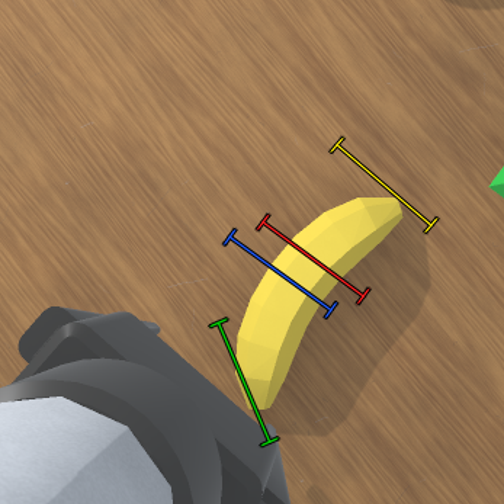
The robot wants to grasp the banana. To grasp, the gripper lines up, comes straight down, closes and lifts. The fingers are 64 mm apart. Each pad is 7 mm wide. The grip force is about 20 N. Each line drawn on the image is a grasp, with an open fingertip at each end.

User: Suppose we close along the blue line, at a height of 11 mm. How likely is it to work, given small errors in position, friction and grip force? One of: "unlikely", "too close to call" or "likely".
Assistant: likely
